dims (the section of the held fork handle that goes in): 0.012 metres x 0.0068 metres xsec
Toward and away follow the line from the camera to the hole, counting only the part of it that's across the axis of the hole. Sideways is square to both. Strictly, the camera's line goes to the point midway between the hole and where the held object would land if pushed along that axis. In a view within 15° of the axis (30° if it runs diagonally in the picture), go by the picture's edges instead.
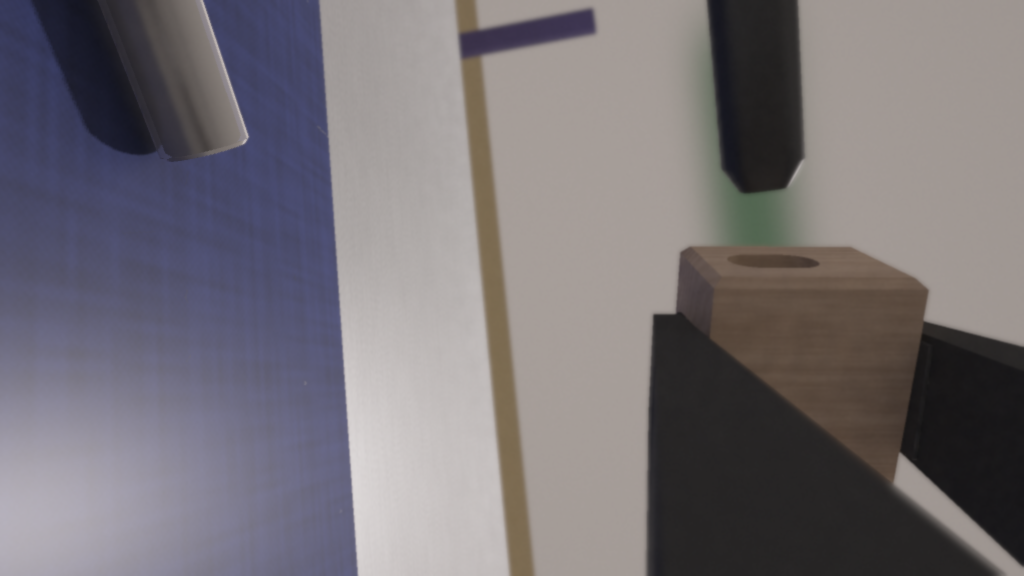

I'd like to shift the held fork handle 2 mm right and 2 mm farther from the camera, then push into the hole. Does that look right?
Not yet. Tilt the held fork handle's tail end 9 degrees right and 6 degrees farther from the camera, pivoting on its leading end. Turn it 11 degrees counterclockwise, as seen from its tail end. Then make that move, and slide it straight in.
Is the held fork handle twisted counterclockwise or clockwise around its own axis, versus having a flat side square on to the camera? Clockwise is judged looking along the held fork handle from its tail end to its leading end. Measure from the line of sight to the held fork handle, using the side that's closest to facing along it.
counterclockwise
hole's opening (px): (772, 261)
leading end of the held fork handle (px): (763, 188)
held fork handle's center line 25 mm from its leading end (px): (752, 14)
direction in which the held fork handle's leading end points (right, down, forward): [0.18, 0.93, 0.32]
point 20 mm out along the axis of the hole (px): (787, 131)
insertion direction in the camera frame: [0.00, 0.96, 0.28]
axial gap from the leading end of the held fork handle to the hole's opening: 12 mm
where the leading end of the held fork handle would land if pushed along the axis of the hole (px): (756, 262)
